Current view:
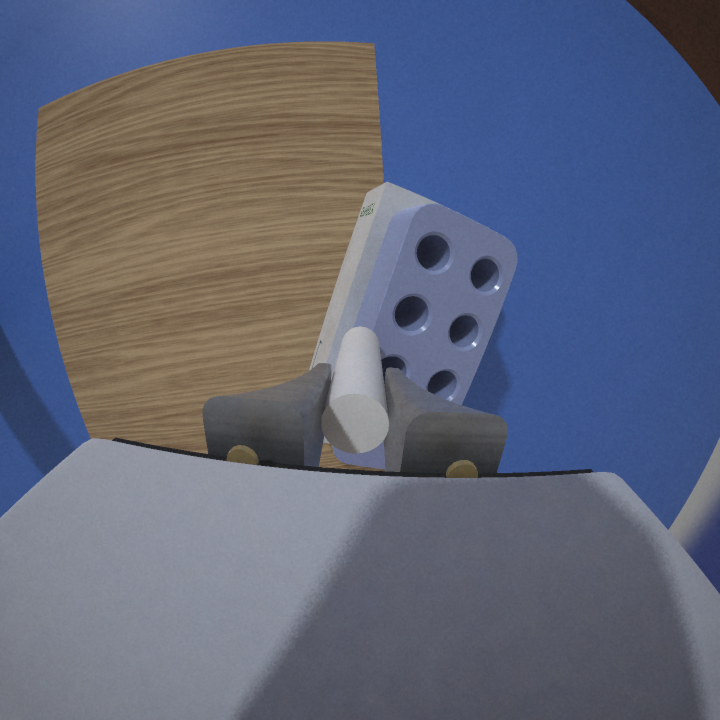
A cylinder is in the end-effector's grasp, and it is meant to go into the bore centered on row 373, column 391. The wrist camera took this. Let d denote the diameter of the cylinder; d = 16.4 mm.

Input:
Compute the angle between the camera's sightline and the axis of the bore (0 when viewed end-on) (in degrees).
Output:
28

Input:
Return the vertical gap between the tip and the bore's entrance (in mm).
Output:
6.2

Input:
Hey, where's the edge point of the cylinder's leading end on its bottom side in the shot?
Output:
(360, 362)

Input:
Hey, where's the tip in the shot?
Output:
(360, 344)

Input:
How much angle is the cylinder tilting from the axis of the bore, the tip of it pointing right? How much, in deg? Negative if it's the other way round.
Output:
+13

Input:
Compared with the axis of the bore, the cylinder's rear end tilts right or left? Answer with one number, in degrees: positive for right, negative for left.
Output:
-13

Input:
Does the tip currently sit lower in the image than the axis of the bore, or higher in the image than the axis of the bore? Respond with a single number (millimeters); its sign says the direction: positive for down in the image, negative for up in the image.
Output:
-17.7

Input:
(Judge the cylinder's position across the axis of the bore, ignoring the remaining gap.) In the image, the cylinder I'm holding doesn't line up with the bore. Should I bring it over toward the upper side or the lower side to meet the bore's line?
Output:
lower

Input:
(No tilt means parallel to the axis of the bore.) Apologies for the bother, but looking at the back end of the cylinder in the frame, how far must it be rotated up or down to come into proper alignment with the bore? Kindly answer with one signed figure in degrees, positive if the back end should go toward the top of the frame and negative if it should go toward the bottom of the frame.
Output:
-2°

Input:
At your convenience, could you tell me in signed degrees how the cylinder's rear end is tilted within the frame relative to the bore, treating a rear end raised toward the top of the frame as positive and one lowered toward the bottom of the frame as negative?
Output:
+2°

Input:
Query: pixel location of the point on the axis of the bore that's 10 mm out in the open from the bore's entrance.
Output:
(397, 381)

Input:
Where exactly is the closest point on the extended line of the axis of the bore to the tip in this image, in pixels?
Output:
(395, 378)

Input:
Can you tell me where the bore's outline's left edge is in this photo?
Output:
(374, 375)

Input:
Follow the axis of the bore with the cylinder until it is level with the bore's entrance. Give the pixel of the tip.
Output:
(357, 340)

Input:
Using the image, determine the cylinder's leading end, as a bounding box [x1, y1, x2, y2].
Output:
[341, 326, 378, 362]

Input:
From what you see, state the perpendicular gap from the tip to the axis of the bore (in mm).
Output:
24.2
